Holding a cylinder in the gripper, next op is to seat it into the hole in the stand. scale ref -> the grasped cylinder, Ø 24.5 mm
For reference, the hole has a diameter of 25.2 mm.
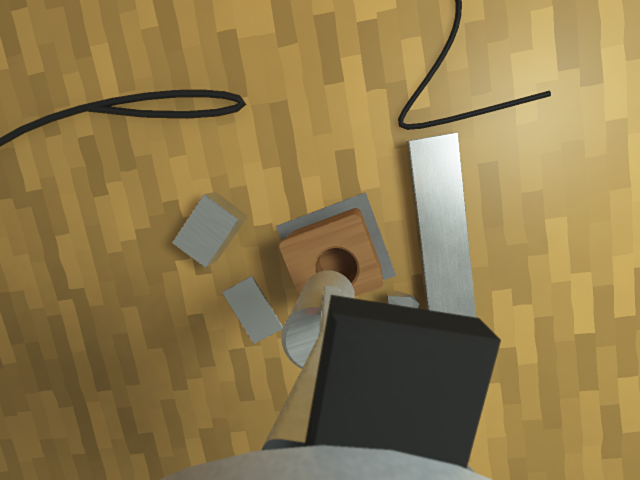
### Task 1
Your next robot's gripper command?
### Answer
It's lined up and straight, so guide it straight in.
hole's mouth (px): (336, 269)
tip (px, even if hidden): (329, 294)
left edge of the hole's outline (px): (315, 268)
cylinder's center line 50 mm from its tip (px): (316, 337)
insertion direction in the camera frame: [0.11, -0.17, 0.98]
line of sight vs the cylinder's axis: 19 deg
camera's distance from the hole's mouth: 24.0 cm
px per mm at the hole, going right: 1.7
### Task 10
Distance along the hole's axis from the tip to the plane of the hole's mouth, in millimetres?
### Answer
Hard to tell when looking along the axis: roughly 43 to 68 mm. A look from the side would help.
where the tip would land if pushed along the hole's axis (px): (336, 269)
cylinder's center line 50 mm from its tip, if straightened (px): (316, 337)
